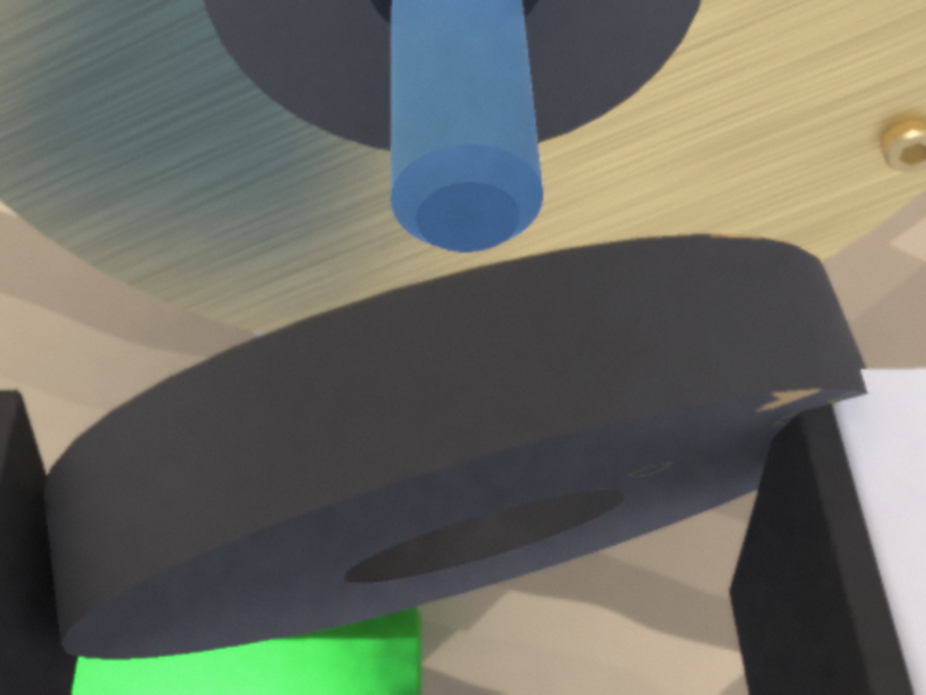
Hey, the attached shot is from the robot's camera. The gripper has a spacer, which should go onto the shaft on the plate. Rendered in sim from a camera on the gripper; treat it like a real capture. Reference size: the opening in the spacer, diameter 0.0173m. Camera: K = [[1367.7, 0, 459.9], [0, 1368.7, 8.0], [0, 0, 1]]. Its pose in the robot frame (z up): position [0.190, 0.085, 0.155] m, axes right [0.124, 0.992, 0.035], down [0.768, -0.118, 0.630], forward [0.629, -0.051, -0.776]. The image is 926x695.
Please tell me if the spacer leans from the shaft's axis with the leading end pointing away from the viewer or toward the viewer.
toward
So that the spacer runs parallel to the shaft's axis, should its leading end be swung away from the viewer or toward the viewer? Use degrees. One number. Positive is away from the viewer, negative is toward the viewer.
22
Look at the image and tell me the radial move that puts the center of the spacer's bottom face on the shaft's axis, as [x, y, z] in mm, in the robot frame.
[7.6, 1.1, 0.0]
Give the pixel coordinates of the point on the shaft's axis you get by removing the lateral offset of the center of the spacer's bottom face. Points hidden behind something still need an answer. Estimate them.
(480, 465)
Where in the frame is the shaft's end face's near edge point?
(466, 182)
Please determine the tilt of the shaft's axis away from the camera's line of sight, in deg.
48
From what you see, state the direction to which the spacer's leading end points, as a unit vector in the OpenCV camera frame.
[-0.26, -0.84, 0.47]
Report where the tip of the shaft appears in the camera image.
(468, 218)
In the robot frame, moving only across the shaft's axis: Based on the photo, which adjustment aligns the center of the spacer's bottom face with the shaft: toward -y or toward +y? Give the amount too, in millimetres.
1.1 mm +y
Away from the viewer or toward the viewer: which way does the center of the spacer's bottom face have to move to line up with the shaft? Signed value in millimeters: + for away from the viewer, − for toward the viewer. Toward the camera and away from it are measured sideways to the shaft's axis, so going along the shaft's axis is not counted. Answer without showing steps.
7.4
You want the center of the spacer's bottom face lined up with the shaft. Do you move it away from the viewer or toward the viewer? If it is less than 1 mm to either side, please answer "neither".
away
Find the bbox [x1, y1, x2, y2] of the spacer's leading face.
[44, 232, 823, 523]
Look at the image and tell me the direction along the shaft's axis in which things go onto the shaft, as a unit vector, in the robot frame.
[0.00, 0.00, -1.00]
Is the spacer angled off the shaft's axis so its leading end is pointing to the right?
no
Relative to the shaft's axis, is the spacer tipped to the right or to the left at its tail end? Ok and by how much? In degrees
13 deg right
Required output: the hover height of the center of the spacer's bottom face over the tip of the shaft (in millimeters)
21.6
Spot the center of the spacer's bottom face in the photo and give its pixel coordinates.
(449, 398)
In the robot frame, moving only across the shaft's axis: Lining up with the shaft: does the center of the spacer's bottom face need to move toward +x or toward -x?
+x
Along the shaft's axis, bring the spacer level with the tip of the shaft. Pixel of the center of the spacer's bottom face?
(441, 151)
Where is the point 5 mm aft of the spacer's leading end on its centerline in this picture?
(471, 479)
